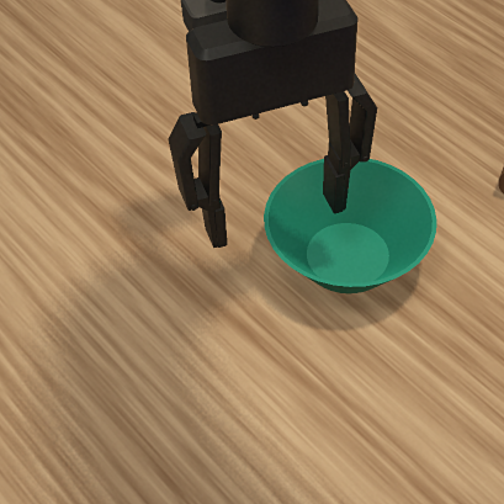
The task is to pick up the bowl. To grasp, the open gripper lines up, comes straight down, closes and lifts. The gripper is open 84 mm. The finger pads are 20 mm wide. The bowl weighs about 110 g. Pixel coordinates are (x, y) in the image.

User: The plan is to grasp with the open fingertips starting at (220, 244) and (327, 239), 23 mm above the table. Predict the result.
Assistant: It swings in the fingers, since they grip too far from its center of mass.
